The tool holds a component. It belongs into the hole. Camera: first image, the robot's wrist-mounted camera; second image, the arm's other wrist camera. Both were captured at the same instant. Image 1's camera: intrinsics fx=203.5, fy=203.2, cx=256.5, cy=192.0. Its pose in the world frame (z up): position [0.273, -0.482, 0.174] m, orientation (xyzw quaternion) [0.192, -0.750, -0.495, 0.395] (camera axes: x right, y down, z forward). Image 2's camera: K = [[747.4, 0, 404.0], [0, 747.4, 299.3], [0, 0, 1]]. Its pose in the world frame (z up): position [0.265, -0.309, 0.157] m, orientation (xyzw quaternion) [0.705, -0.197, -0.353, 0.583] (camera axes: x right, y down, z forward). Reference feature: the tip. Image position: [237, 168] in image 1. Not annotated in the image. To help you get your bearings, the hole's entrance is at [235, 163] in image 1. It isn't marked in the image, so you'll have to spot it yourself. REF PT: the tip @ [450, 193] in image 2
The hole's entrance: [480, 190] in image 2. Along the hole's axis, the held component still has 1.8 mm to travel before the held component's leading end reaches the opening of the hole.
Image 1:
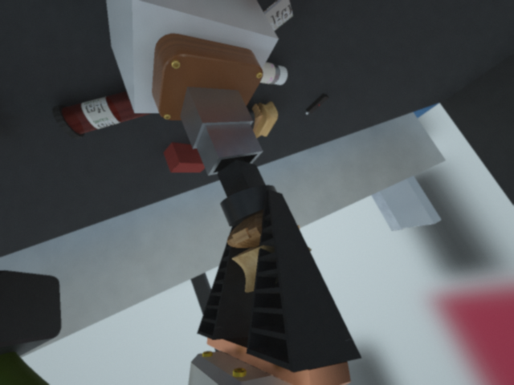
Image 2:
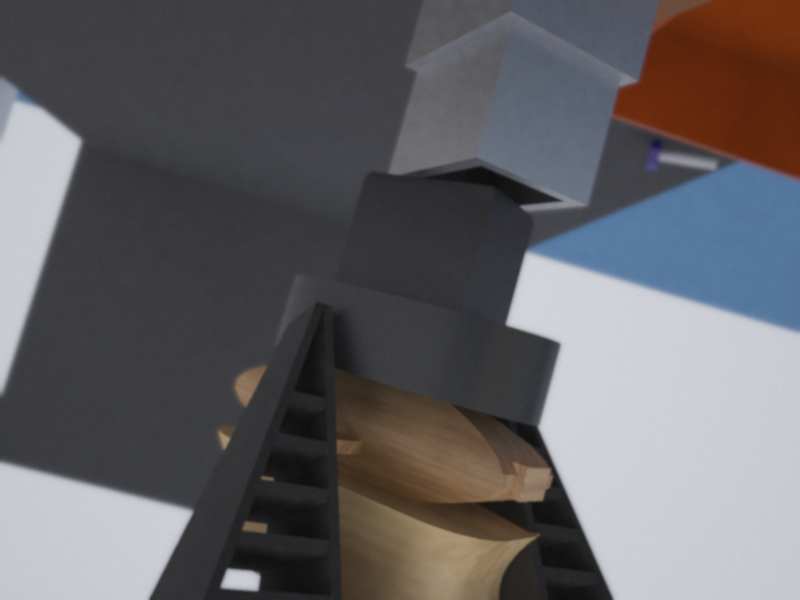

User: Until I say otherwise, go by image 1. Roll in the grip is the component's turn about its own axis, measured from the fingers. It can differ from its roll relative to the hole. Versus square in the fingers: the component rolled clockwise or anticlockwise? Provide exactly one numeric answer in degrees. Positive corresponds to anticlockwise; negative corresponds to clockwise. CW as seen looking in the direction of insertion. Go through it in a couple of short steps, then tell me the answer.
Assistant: Across its tip, its midline runs from [228, 173] to [246, 162]
Square in the fingers, that would run from [232, 173] to [242, 162]
So it's rolled about 26° clockwise
So: -26

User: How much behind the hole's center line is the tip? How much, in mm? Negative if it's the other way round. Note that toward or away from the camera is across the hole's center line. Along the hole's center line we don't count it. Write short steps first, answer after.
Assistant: Image 1: tip at [237, 168], hole at [235, 163]
Image 2: tip at [450, 193], hole at [480, 190]
Let g be the gap along the axis, d the offset away from image 1's camera, and s the offset to the right in image 1
s ≈ -0.1 mm
In image 1 it looks 3.4 mm out along the axis: 0.93 g + 0.36 d = 3.4
In image 2 it looks -4.8 mm across the axis (right is positive): -1.0 d + 0.07 s = -4.8
Solving: g = 1.8 mm, d = 4.8 mm
So: 4.8

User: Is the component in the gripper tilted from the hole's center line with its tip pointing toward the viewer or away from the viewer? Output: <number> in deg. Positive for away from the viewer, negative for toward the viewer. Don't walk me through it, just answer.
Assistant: 0

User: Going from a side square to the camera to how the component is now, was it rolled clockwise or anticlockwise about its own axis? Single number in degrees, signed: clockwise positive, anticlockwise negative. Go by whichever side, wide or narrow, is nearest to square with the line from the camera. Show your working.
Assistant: Across its tip, its midline runs from [228, 173] to [246, 162]
Square to the camera, that would run from [226, 172] to [248, 163]
So it's rolled about 26° anticlockwise
So: -26

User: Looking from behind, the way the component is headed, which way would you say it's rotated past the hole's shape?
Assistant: Clockwise.

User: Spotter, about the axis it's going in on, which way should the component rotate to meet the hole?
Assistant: Counterclockwise
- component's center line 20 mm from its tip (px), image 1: [249, 194]
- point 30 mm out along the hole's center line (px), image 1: [254, 205]
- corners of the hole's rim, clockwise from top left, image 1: [221, 159], [257, 153], [246, 166], [212, 172]
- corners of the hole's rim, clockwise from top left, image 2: [405, 180], [481, 165], [564, 201], [479, 210]
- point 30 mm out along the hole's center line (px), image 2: [435, 355]
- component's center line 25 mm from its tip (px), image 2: [412, 329]
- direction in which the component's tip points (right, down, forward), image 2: [0.27, -0.96, 0.06]
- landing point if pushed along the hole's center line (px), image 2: [453, 183]
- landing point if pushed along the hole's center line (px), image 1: [236, 165]
